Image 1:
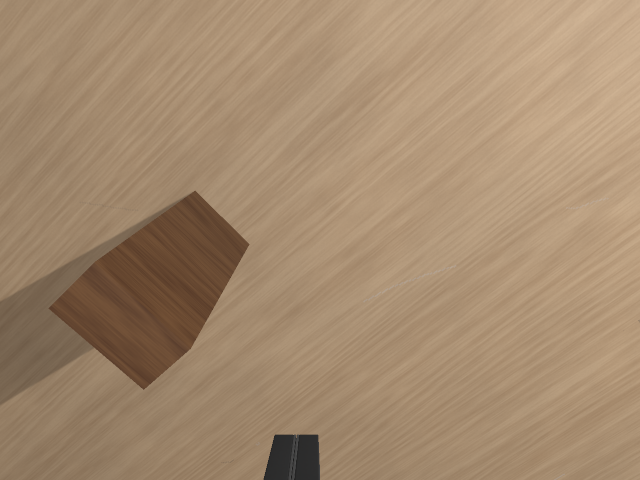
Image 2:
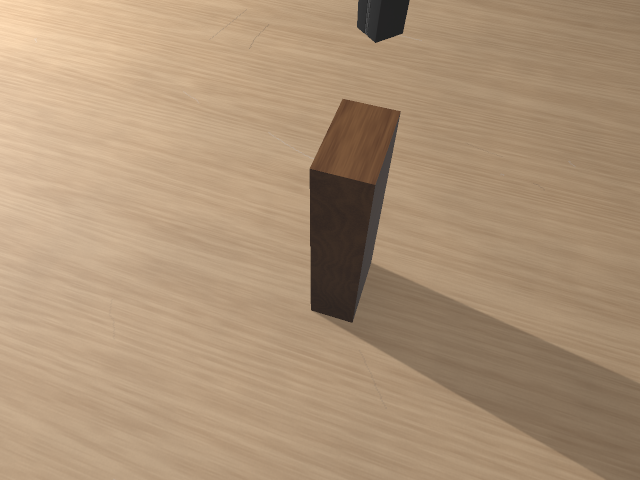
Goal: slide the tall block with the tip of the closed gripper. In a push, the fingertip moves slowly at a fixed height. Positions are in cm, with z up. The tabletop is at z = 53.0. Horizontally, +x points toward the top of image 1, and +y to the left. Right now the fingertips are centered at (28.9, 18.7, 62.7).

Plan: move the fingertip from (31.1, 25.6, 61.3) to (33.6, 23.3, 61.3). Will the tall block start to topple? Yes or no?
Yes

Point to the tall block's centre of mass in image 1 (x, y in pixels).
(175, 268)
